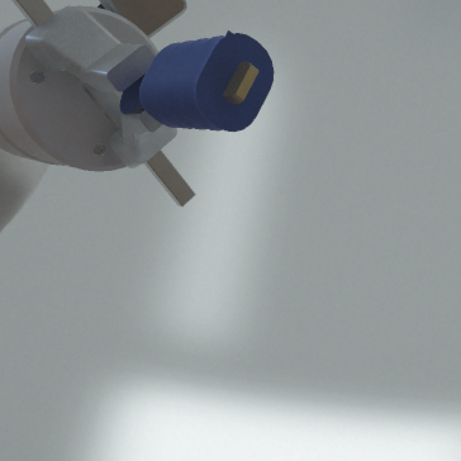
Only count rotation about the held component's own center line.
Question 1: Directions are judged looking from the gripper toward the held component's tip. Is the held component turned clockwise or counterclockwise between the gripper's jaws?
Clockwise

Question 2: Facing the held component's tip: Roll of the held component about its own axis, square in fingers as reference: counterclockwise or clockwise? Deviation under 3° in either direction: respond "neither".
Counterclockwise

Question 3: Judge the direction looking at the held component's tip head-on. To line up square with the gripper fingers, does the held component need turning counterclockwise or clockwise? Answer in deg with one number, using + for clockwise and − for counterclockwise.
21
